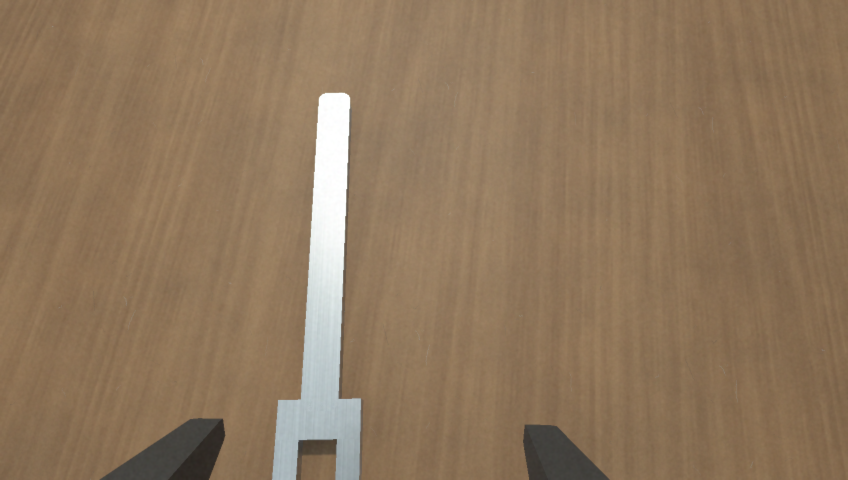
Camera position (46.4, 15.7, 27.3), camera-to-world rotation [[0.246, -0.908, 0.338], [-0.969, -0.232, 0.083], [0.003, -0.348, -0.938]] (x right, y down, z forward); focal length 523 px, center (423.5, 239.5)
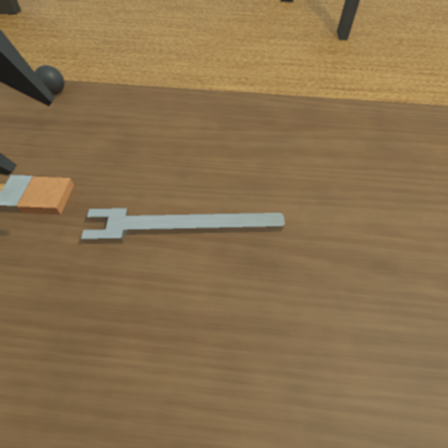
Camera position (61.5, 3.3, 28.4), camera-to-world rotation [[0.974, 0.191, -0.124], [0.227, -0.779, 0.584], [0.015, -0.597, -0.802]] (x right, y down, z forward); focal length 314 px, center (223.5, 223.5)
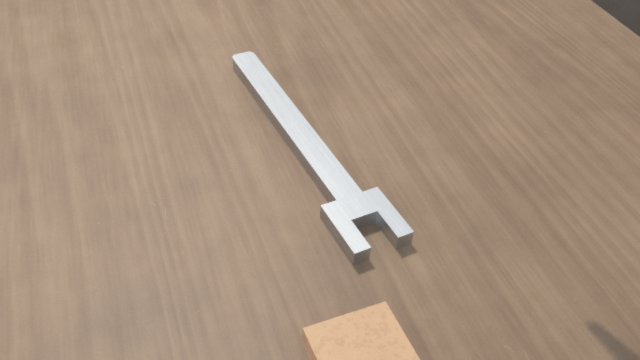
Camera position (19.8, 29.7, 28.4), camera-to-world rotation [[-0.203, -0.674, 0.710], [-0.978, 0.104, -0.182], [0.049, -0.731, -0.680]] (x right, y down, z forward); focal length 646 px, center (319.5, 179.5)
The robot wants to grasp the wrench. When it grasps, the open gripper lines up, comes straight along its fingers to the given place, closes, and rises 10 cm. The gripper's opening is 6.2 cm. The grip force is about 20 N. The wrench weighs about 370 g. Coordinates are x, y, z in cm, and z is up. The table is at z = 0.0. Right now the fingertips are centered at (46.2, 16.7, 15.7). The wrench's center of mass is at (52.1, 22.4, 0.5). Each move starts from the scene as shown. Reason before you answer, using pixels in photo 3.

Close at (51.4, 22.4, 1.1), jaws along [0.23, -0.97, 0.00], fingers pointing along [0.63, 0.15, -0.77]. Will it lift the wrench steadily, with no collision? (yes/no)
Open fingertips: (266, 159) and (352, 136)
Their height above the table: 1.1 cm
Way in: clear.
The fingers overlap it by 0.1 cm from their tips.
They meet a corner or a slope.
That's too steep for friction to hold.
Answer: no

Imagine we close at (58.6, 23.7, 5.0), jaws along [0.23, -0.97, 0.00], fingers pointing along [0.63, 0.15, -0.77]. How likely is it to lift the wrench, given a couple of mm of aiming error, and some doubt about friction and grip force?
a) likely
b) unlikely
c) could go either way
Open fingertips: (230, 48) and (314, 32)
Their height above the table: 5.0 cm
Way in: clear.
Between the pads: nothing. They close 4.9 cm short of it.
Answer: b

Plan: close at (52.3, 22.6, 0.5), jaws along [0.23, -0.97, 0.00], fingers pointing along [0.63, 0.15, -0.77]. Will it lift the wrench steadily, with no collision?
Open fingertips: (261, 157) and (345, 135)
Their height above the table: 0.5 cm
Way in: clear.
The fingers overlap it by 0.9 cm from their tips.
Width at the pads: 1.8 cm
Once gripped, the pads press on it head-on.
Weight: about 370 g
Center of mass: (308, 147)
The pads can hold that.
Answer: Yes

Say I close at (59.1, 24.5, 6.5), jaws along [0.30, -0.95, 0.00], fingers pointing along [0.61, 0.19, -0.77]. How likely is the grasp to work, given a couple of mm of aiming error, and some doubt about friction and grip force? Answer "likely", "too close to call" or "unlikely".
Open fingertips: (218, 26) and (301, 7)
Their height above the table: 6.5 cm
Way in: clear.
Between the pads: nothing. They close 6.9 cm short of it.
Answer: unlikely
